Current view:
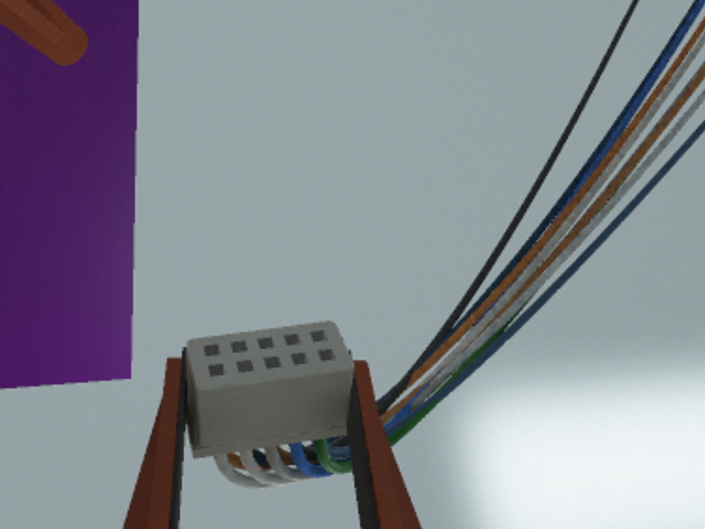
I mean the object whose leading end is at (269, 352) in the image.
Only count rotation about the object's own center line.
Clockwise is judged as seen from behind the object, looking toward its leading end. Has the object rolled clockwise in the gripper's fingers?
yes
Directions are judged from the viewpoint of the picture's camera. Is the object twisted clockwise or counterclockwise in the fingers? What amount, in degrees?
12° counterclockwise
